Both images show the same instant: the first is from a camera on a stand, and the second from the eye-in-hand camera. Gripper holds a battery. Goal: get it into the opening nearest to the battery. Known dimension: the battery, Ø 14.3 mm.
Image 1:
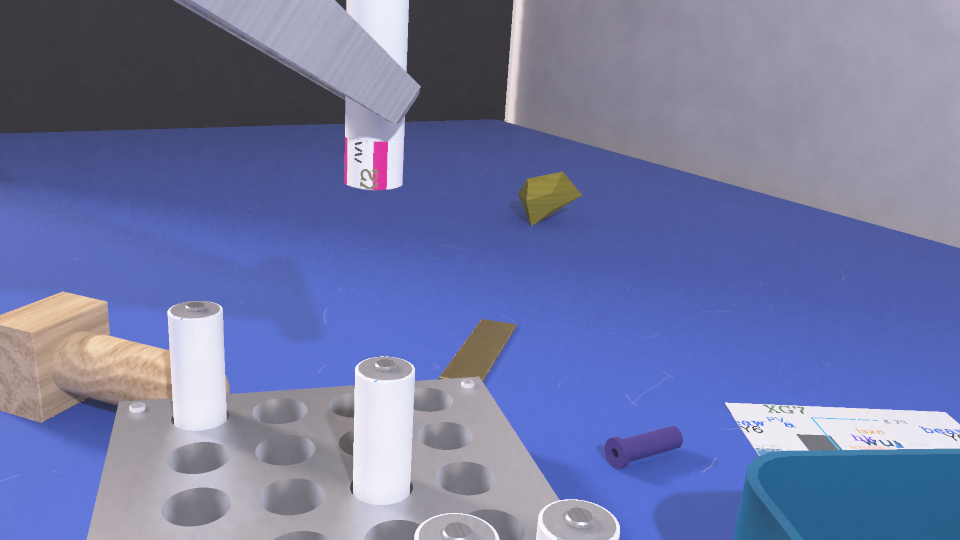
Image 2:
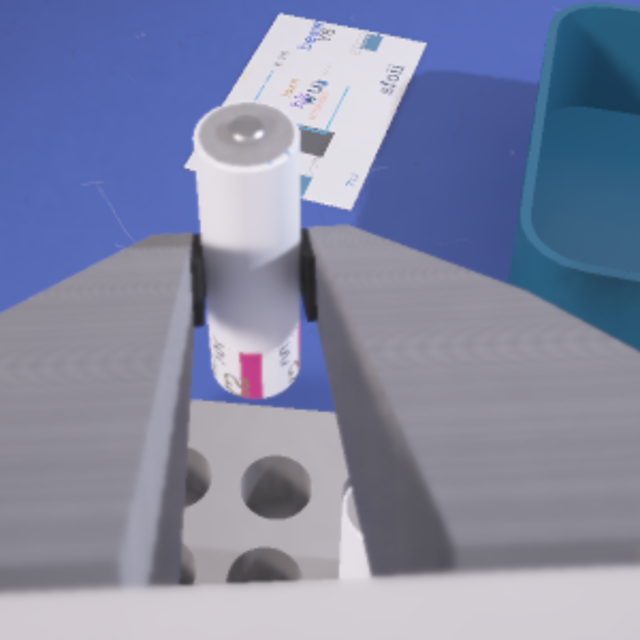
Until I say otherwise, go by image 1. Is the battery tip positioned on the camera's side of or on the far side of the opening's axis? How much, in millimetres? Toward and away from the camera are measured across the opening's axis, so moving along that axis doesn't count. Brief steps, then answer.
Image 1: tip at (373, 184), opening at (367, 442)
Image 2: tip at (255, 363), opening at (264, 583)
Let g be the gap along the axis, d the offset away from image 1's camera, and s the offset to the right in image 1
s ≈ 0.0 mm
In image 1 it looks 62.6 mm out along the axis: 0.86 g + 0.5 d = 62.6
In image 2 it looks -0.1 mm across the axis (right is positive): -0.95 d + 0.32 s = -0.1
Solving: g = 72.7 mm, d = 0.1 mm
Answer: 0.1 mm to the far side

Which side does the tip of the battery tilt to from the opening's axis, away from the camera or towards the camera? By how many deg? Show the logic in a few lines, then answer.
If it were straight, the battery would be seen about 77° from end-on
It's seen about 77° from end-on
Its top leans 77 - 77 = 0°
Answer: 0 degrees

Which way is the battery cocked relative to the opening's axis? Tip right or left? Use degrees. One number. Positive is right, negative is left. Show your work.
Tip at (373, 184)
30 mm back along its center line: (376, 59)
If it were straight, that would be at (376, 59)
The difference has a component of 0.1 px left
At about 4.27 px/mm, that's 0.1 / 4.27 = 0.0 mm
Its top leans asin(0.0 / 30) = 0° that way
Answer: 0
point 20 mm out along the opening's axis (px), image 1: (369, 376)
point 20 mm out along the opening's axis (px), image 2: (262, 531)
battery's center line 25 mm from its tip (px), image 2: (251, 259)
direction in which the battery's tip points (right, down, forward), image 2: [0.05, 0.75, 0.66]
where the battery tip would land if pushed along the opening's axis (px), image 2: (264, 583)
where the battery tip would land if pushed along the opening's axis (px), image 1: (367, 442)

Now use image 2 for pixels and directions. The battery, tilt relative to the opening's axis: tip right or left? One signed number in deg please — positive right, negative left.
0
